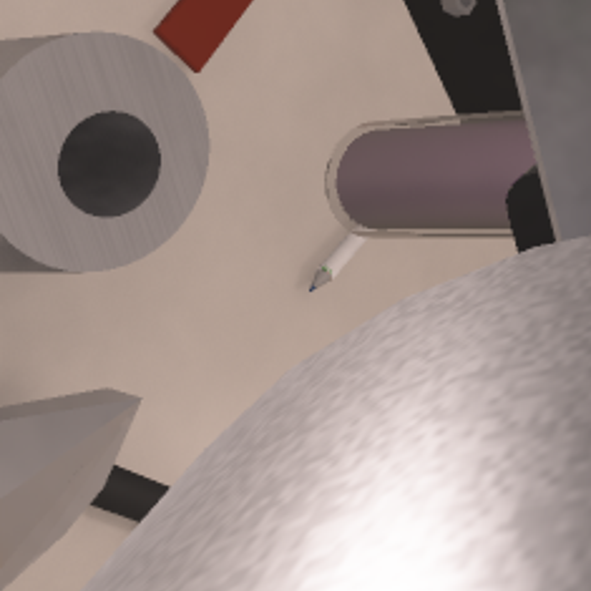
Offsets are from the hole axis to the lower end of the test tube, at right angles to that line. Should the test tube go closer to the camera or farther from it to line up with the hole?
Farther
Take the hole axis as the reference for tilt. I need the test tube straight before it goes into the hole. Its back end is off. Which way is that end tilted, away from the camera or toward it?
Toward the camera.
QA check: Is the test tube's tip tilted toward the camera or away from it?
The tip is tilted 12.4° away from the camera.
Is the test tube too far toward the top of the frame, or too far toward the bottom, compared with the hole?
Too far toward the bottom
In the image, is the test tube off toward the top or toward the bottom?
Bottom
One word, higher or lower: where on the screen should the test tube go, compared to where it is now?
higher
